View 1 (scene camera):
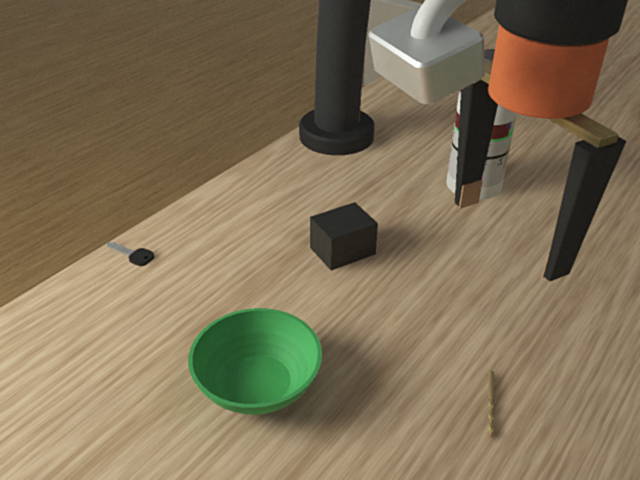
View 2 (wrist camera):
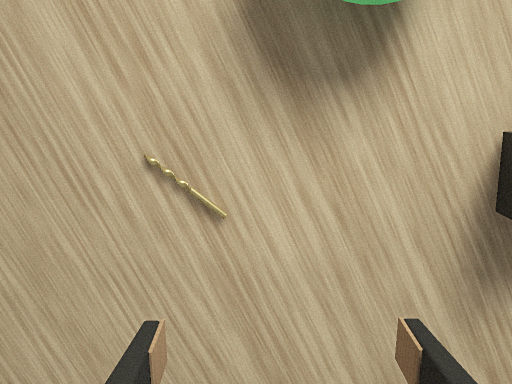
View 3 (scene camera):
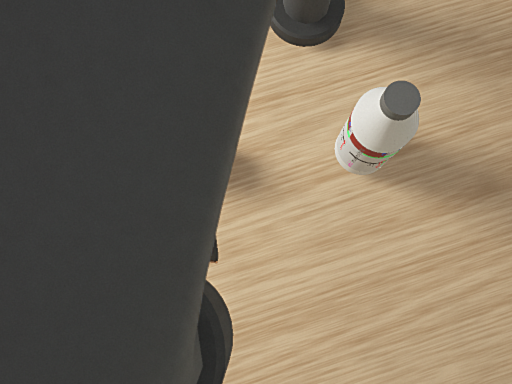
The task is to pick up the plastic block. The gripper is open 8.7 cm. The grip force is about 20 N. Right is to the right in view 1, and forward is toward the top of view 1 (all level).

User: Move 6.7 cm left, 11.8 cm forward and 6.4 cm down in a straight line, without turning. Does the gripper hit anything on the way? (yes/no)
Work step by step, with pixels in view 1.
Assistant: Path of the gripper's tip: [507, 237] to [392, 214]
Height above the table: 10.8 cm to 4.4 cm
Nothing is in the way.
Answer: no
